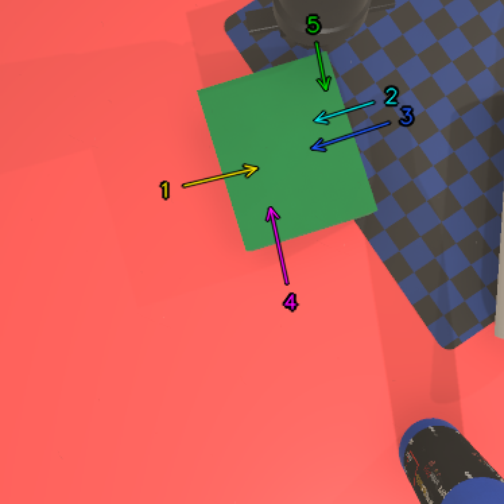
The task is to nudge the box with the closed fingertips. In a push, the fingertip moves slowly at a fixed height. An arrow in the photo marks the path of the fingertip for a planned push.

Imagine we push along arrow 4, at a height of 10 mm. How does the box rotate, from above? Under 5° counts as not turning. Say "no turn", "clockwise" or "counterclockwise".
clockwise
